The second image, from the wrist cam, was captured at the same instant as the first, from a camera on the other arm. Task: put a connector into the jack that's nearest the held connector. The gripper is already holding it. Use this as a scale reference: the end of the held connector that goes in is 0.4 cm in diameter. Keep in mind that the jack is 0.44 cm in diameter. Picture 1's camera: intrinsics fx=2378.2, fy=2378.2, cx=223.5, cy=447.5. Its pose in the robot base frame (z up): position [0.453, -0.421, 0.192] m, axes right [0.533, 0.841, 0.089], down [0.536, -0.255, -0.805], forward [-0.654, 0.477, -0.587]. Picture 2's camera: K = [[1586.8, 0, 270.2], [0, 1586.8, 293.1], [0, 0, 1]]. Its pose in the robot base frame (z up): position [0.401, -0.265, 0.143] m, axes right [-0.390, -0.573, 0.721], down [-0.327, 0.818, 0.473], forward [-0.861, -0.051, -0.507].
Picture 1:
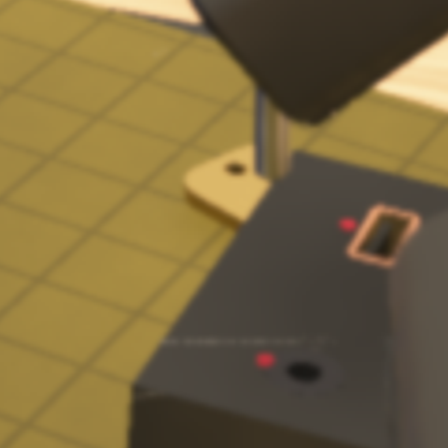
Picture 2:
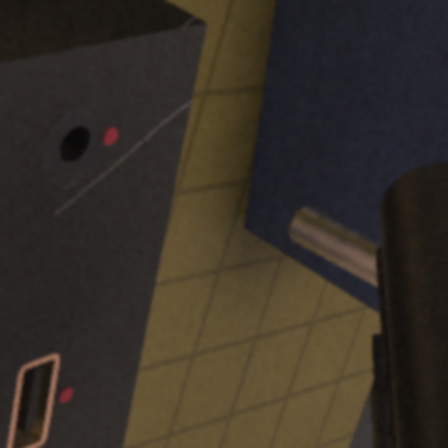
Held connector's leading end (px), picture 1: (270,174)
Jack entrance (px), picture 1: (304,372)
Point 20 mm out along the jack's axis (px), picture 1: (323,229)
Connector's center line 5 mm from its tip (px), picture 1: (271,135)
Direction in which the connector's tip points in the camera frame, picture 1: [-0.01, 0.82, 0.58]
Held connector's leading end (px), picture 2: (297,220)
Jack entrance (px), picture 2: (74,143)
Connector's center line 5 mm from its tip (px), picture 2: (336,241)
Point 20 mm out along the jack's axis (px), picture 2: (203,226)
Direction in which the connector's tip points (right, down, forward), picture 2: [-0.77, -0.44, 0.45]
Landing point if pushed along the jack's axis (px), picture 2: (120,111)
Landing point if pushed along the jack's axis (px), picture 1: (248,370)
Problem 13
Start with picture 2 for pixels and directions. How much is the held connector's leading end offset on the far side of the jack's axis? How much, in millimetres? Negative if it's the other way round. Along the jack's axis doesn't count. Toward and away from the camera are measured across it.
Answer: 4
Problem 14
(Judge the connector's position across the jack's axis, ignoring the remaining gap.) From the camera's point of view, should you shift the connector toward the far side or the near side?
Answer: The near side
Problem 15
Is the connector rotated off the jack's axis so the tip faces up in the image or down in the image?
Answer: Down
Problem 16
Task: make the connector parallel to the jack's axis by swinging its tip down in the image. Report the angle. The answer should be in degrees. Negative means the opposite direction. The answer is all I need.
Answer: -3
